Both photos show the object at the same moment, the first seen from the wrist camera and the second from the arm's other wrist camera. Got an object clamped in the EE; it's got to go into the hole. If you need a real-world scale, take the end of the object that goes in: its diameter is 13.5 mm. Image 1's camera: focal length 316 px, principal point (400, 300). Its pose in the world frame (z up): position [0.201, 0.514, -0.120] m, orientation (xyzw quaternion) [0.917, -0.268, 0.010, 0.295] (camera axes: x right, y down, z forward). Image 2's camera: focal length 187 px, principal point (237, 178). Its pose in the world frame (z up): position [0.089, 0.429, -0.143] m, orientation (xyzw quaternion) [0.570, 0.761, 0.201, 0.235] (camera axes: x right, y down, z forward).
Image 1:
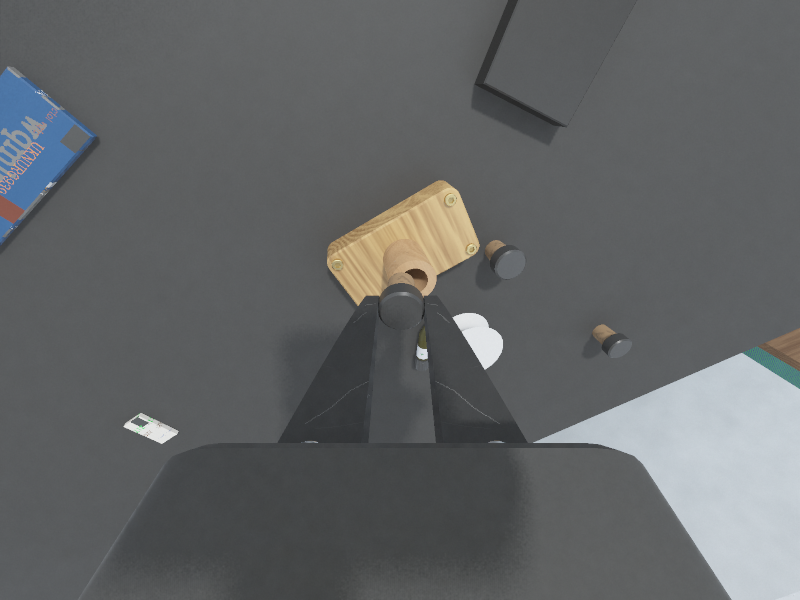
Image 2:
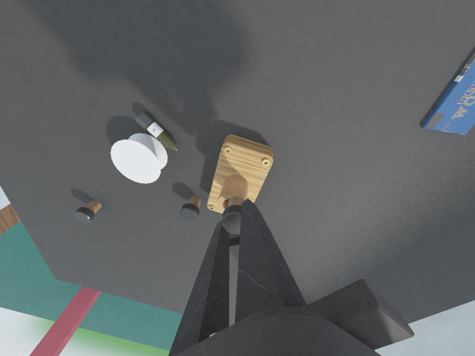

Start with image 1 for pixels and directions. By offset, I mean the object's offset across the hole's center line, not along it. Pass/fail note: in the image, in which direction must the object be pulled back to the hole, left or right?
Right
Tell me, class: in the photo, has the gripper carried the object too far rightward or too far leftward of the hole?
It has carried it too far leftward.
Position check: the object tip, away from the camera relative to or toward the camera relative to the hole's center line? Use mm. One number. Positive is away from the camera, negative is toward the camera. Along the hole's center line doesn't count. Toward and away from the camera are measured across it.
-2.2
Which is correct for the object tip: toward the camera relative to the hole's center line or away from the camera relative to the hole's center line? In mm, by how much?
toward, 2.2 mm
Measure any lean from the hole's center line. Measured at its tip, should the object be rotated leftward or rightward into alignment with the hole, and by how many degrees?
Leftward, 10°
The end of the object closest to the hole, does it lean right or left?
It leans right.
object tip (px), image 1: (401, 283)
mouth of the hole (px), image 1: (413, 281)
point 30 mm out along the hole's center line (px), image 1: (429, 319)
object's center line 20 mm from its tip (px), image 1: (401, 308)
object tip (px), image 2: (236, 203)
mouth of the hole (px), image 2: (231, 205)
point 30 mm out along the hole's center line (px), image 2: (223, 238)
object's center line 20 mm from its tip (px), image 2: (236, 221)
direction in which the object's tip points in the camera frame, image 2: [0.01, -0.47, 0.88]
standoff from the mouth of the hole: 1.2 mm
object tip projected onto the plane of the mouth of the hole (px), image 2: (236, 201)
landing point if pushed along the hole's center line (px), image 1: (400, 282)
